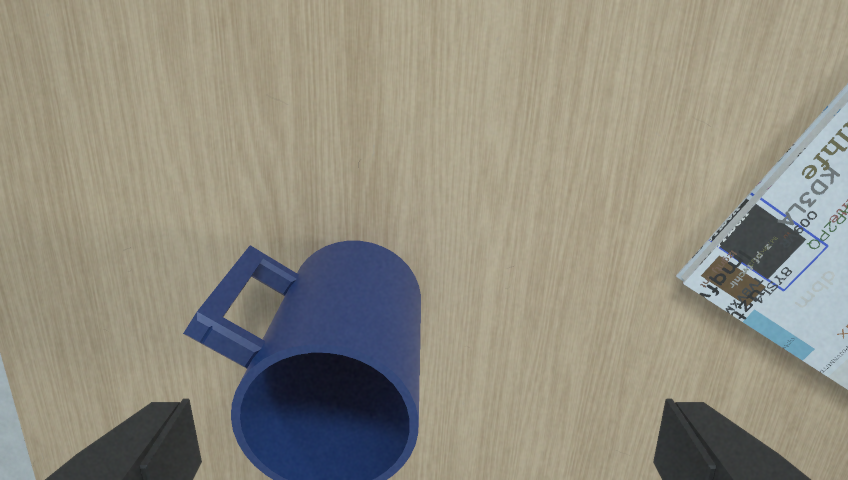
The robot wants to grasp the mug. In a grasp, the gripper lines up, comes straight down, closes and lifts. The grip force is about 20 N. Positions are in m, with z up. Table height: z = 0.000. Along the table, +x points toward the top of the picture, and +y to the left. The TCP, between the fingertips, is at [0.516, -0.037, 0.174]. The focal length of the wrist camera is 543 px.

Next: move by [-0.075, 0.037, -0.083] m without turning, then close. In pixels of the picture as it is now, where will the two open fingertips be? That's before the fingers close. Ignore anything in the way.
[214, 434] and [459, 434]

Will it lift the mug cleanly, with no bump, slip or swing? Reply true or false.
true

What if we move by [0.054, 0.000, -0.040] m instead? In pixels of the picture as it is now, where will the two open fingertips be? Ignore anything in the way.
[226, 148] and [629, 147]

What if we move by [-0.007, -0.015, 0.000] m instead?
[266, 455] and [719, 455]

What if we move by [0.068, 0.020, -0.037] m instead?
[128, 92] and [556, 90]

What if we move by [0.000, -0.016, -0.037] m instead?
[303, 340] and [662, 340]

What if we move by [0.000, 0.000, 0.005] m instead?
[186, 448] and [668, 448]
